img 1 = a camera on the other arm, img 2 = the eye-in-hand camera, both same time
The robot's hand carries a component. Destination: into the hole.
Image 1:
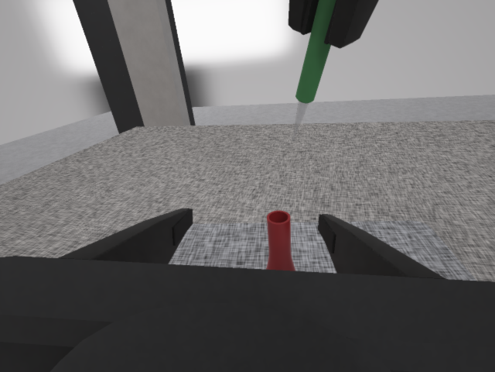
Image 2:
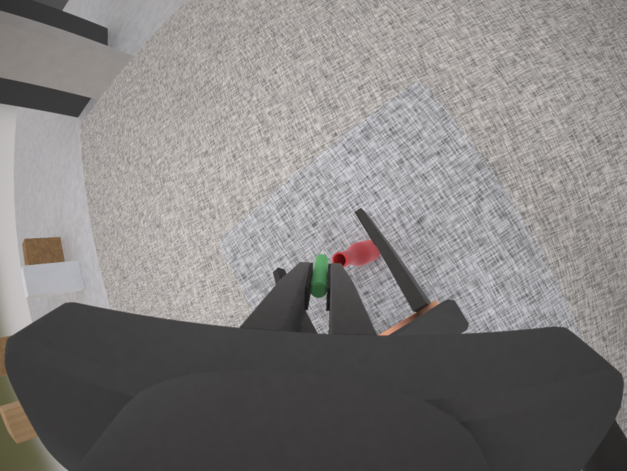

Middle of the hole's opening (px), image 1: (278, 217)
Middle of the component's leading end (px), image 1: (292, 140)
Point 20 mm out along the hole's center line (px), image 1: (277, 187)
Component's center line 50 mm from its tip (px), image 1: (321, 37)
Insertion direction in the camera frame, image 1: [0.09, 0.87, 0.48]
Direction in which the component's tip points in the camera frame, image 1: [-0.08, 0.63, 0.77]
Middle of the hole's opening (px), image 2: (339, 260)
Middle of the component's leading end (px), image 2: (322, 250)
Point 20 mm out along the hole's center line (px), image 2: (331, 262)
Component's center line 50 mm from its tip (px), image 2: (320, 272)
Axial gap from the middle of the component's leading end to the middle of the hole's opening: 43.9 mm
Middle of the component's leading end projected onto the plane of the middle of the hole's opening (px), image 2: (342, 246)
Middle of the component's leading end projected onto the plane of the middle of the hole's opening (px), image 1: (293, 208)

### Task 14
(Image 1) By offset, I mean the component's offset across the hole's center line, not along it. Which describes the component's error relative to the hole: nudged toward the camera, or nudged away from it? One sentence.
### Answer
It's nudged away from the camera.

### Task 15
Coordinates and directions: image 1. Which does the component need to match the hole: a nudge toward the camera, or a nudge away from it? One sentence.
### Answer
It needs a nudge toward the camera.

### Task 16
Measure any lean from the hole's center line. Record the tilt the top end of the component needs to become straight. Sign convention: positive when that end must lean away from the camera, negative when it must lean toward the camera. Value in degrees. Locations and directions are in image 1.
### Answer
21°

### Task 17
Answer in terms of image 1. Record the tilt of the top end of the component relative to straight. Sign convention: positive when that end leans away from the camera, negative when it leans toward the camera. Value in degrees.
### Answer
-21°

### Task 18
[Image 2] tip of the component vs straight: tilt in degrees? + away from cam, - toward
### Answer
+18°

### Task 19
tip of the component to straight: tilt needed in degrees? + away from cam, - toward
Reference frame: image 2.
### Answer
-18°
